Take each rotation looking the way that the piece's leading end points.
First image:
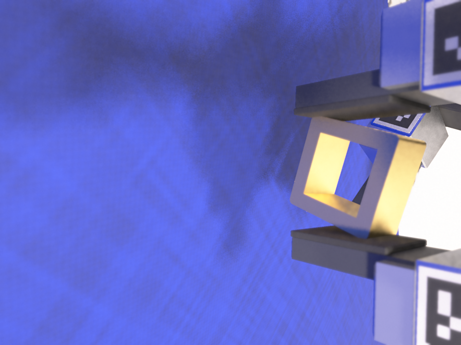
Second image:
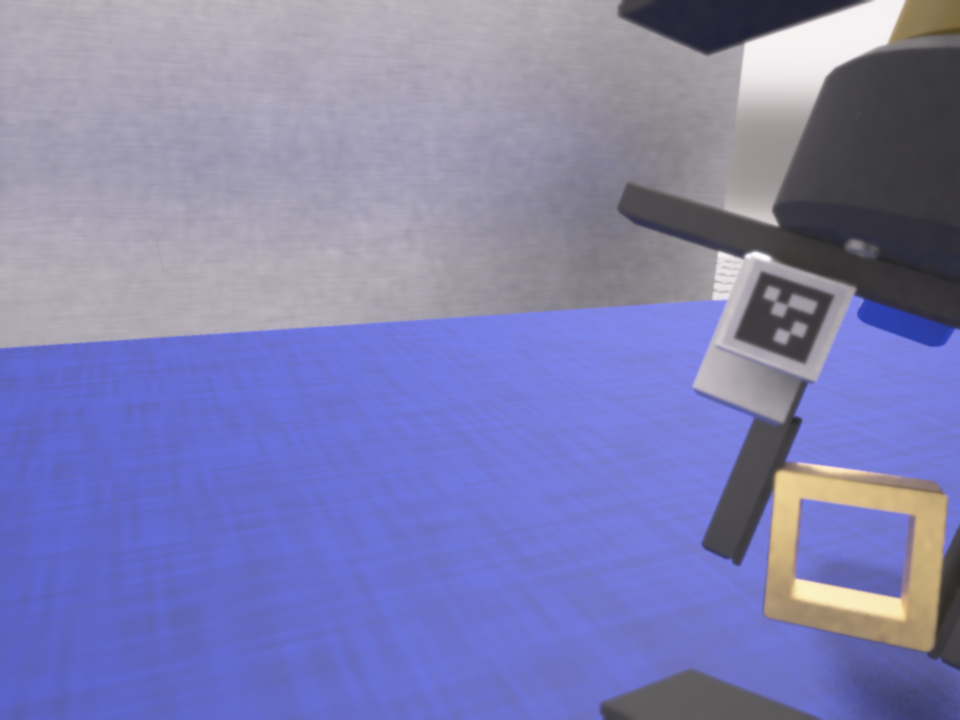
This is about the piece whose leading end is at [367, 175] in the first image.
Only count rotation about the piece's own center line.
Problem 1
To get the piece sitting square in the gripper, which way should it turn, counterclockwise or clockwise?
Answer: counterclockwise
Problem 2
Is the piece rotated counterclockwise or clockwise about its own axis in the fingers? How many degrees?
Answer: 16° clockwise
